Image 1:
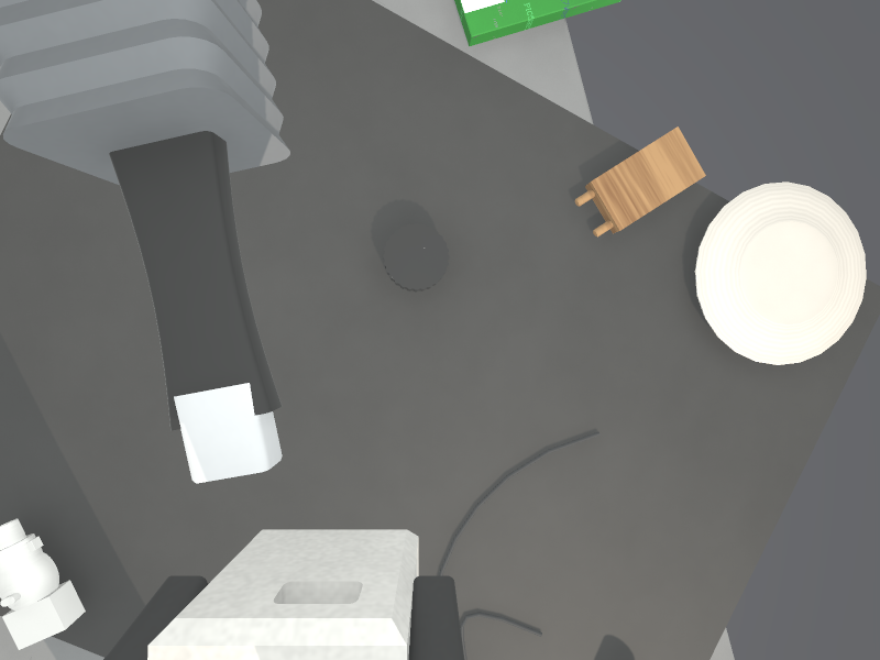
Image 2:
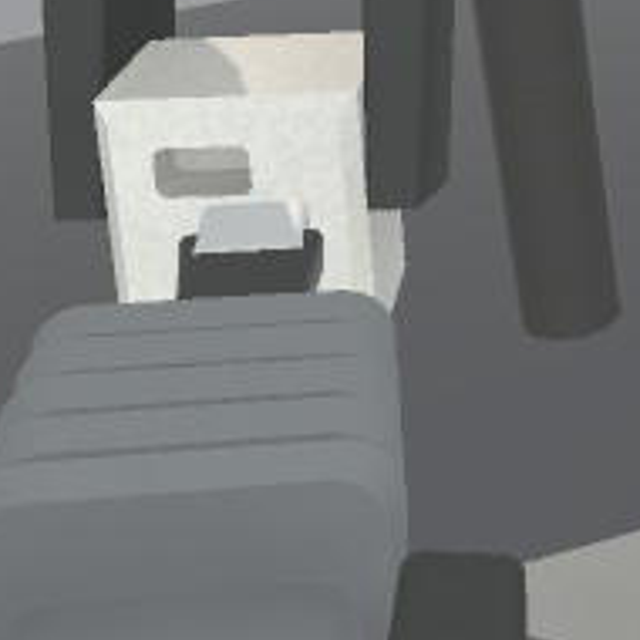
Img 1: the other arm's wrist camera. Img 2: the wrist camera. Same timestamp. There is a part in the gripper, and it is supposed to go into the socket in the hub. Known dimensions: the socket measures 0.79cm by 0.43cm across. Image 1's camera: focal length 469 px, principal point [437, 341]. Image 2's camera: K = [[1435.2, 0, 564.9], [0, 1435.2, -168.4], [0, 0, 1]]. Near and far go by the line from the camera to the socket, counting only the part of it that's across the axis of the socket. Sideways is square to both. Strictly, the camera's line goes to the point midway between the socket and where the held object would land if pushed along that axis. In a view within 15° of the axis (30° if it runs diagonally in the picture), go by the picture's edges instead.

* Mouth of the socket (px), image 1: [319, 592]
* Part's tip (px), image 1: [239, 470]
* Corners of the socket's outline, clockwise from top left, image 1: [285, 581], [364, 581], [356, 604], [270, 604]
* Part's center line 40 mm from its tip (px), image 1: [146, 42]
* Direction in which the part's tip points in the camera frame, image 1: [0.19, 0.98, 0.05]
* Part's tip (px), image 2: [256, 227]
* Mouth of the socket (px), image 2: [202, 172]
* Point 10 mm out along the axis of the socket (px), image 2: [164, 230]
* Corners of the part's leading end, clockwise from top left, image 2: [202, 204], [308, 198], [309, 250], [203, 256]
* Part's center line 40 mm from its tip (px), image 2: [200, 570]
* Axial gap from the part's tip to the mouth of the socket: 12 mm
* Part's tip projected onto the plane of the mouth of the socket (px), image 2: [292, 158]
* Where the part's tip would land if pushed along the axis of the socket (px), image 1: [238, 596]
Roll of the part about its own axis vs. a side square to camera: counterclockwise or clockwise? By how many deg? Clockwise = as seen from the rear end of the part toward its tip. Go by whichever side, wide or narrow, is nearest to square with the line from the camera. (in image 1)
Clockwise, 29°
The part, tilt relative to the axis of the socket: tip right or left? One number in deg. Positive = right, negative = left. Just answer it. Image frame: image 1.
12
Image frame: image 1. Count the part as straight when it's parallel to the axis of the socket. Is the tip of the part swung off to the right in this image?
Yes.
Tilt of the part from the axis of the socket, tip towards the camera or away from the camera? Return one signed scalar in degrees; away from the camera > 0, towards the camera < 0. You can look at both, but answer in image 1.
1
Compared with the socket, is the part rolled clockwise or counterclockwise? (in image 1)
Clockwise
